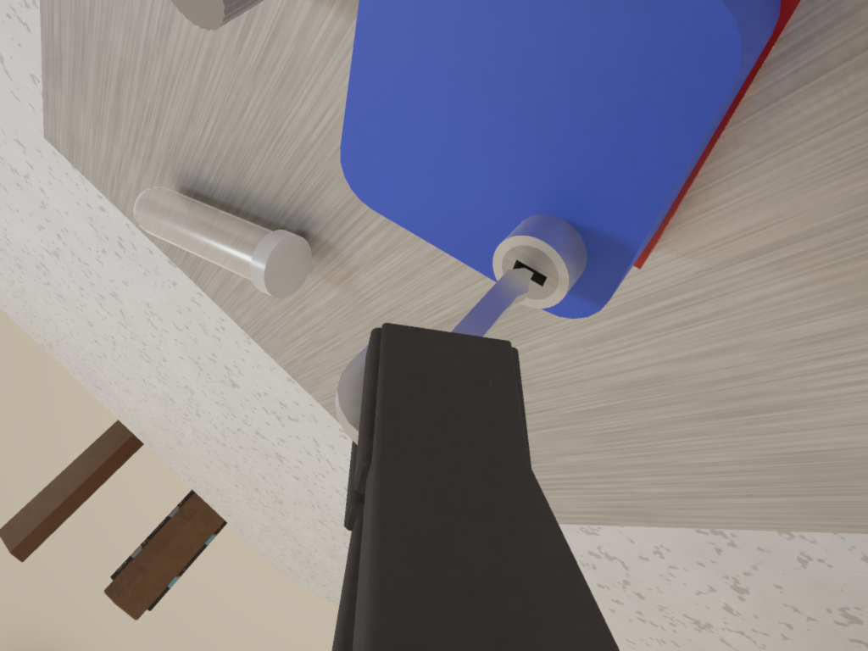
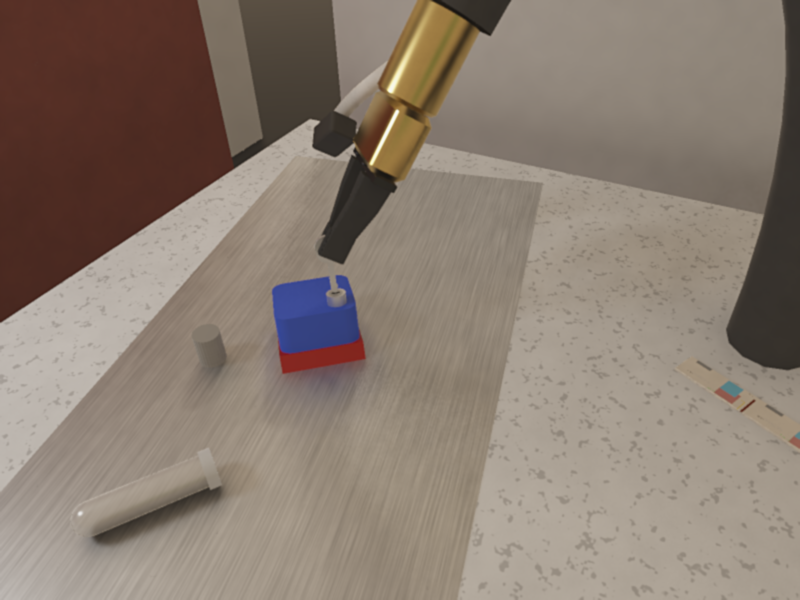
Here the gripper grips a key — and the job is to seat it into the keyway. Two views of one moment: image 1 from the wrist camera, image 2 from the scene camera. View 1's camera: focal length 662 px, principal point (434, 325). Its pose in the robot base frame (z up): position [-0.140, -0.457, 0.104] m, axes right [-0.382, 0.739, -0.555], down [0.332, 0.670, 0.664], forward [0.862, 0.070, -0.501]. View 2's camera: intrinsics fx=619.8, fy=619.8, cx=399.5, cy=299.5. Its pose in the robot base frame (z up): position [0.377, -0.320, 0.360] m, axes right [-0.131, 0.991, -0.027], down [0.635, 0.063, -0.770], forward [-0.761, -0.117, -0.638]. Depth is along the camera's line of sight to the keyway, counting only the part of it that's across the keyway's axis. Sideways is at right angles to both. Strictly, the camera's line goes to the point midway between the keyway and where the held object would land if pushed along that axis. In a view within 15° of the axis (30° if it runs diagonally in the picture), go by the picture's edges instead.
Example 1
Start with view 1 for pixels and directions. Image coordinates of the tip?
(527, 274)

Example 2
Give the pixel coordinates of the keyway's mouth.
(529, 273)

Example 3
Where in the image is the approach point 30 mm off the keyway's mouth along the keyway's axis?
(456, 356)

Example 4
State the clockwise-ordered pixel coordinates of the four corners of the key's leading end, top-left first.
(524, 268), (533, 272), (530, 280), (521, 275)

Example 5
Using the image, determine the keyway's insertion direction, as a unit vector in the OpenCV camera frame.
[0.52, -0.54, 0.66]

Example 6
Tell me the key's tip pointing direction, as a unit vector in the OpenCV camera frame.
[0.52, -0.54, 0.66]

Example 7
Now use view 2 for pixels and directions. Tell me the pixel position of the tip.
(335, 291)

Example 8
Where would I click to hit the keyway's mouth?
(335, 292)

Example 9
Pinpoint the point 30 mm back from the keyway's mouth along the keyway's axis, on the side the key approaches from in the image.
(331, 261)

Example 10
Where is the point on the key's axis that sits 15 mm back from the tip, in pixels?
(333, 276)

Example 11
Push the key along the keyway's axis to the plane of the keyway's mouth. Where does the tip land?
(335, 292)

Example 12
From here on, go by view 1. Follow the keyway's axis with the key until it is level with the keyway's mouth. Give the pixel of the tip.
(529, 272)

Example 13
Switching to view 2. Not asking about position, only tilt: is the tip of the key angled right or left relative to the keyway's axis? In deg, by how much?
0 degrees

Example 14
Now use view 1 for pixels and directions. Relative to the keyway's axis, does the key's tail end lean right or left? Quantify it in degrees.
0 degrees

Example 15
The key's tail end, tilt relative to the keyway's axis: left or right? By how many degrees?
0 degrees
